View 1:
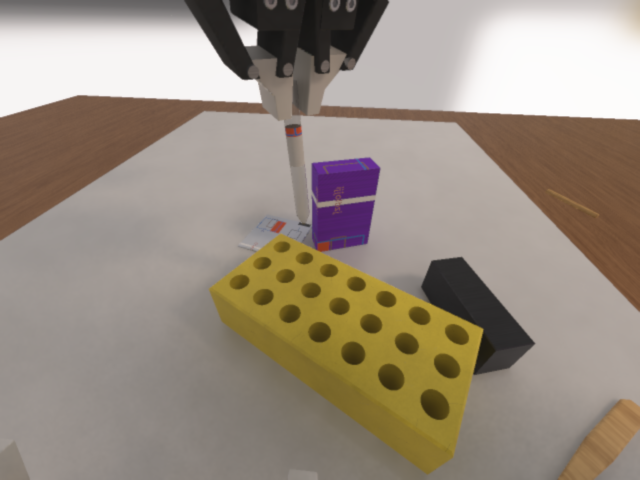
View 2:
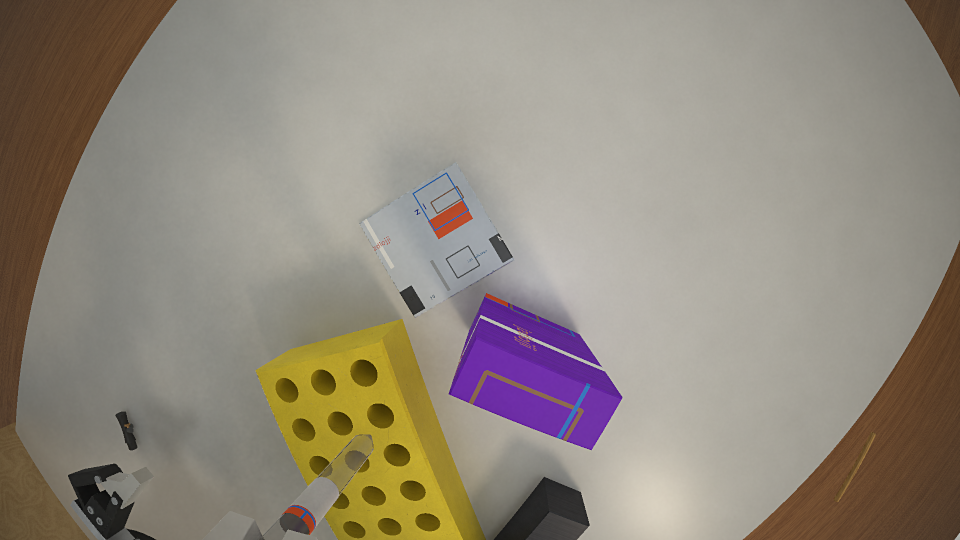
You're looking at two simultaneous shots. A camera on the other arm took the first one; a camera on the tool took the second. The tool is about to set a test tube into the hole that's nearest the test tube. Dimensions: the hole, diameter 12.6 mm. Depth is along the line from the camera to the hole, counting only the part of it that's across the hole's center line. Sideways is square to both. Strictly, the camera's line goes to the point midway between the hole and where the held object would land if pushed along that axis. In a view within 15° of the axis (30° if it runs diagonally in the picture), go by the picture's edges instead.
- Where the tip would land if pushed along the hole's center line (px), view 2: [387, 408]
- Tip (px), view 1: [304, 223]
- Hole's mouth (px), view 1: [304, 258]
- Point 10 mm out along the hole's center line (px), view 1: [304, 247]
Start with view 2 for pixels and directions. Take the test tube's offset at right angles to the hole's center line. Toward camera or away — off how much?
5 mm toward the camera.
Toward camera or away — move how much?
5 mm away from the camera.
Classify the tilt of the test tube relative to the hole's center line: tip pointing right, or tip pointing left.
Right
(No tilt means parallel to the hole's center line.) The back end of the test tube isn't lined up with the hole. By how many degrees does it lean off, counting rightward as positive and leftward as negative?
-4°
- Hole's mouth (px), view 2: [380, 416]
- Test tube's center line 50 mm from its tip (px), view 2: [311, 505]
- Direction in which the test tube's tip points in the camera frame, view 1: [0.05, 0.79, 0.61]
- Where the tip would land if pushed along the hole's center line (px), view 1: [305, 252]
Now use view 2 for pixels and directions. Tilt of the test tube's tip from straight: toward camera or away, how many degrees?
Away, 3°
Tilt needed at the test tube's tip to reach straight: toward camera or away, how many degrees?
Toward, 3°
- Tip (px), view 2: [369, 436]
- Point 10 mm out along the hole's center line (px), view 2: [373, 426]
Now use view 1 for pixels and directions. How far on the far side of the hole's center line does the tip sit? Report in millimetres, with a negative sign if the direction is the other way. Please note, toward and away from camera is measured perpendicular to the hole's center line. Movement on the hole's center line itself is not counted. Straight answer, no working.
5
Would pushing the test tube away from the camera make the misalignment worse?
Yes
